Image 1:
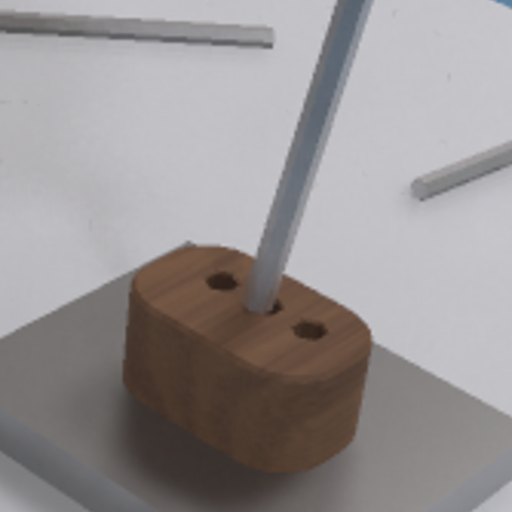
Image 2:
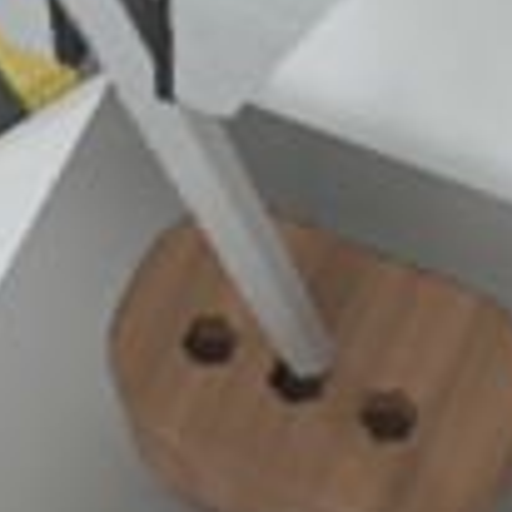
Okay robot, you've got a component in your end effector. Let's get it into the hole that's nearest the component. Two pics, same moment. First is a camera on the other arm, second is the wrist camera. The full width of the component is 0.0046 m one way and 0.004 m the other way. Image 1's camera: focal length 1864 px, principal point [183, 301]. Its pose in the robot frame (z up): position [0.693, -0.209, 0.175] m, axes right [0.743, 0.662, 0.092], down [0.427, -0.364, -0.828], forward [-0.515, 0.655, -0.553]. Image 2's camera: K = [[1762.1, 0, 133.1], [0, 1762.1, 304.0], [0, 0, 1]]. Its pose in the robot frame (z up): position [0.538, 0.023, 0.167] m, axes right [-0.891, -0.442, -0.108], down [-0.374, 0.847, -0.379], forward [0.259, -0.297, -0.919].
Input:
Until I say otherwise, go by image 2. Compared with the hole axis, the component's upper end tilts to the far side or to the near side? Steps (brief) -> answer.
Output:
If it were straight, the component would be seen about 21° from end-on
It's seen about 18° from end-on
Its upper end leans 21 - 18 = 3° to the near side, so its bottom points to the far side
Final answer: near side

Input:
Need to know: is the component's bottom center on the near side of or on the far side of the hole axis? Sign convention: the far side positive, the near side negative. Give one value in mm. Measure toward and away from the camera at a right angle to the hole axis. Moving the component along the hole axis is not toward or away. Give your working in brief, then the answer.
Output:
Image 2: bottom at [308, 353], hole at [298, 375]
Image 1: bottom at [256, 306], hole at [264, 304]
Let g be the gap along the axis, d the offset away from image 2's camera, and s the offset to the right in image 2
s ≈ 1.0 mm
In image 2 it looks 1.8 mm out along the axis: 0.34 g + 0.94 d - 0.01 s = 1.8
In image 1 it looks -0.5 mm out along the axis: 0.84 g - 0.54 d + 0.08 s = -0.5
Solving: g = 0.4 mm, d = 1.8 mm
Final answer: 1.8

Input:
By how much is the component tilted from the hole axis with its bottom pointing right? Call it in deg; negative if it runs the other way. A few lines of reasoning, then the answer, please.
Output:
Bottom at [308, 353]
50 mm back along its center line: [179, 123]
If it were straight, that would be at [295, 57]
The difference has a component of 119.1 px left
At about 16.84 px/mm, that's 119.1 / 16.84 = 7.1 mm
Its upper end leans asin(7.1 / 50) = 8° that way, so its bottom points right
Final answer: 8
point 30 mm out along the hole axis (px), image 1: [289, 125]
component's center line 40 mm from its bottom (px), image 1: [334, 63]
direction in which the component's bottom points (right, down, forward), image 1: [-0.25, 0.82, 0.51]
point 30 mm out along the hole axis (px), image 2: [289, 228]
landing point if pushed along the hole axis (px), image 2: [309, 355]
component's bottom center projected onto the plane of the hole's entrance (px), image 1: [255, 309]
